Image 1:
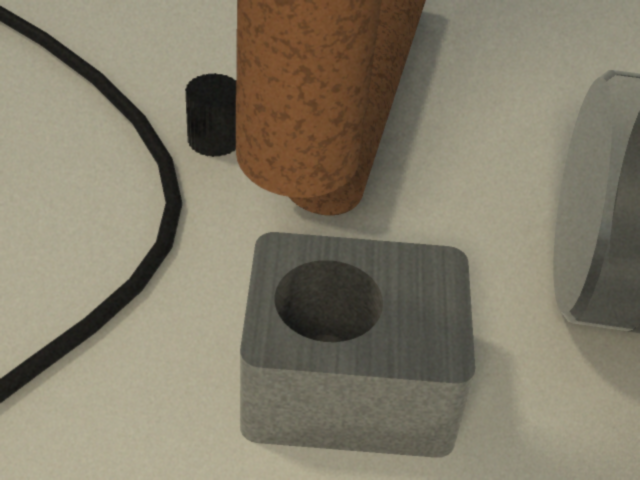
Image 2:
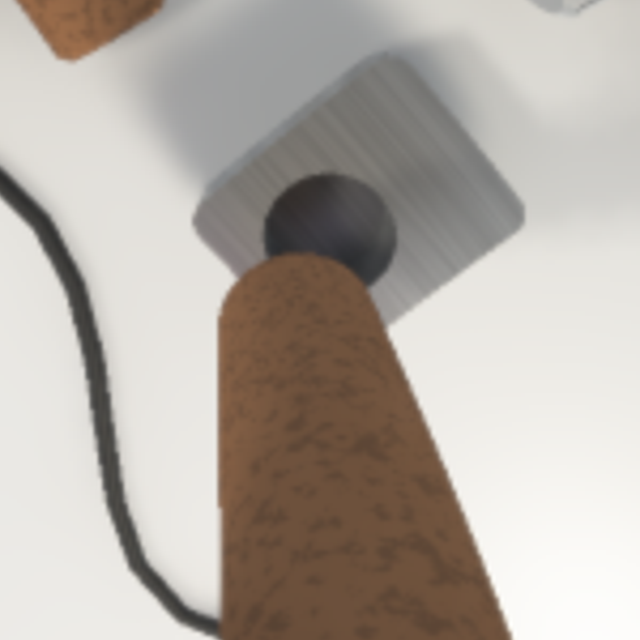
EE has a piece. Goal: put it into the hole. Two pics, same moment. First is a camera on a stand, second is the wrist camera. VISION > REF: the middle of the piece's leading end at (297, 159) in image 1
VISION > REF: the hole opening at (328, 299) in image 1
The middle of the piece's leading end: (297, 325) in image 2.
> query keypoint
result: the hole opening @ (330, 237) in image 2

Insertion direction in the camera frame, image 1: [-0.06, 0.70, 0.71]
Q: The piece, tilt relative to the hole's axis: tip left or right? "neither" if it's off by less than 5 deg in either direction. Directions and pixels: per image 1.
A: neither
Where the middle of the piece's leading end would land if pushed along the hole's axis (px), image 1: (289, 297)
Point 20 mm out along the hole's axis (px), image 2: (335, 260)
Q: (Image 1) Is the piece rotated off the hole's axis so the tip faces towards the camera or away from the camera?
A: Away
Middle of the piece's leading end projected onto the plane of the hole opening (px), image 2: (294, 267)
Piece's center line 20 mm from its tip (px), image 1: (303, 78)
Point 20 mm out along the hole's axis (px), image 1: (335, 234)
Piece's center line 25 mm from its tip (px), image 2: (310, 387)
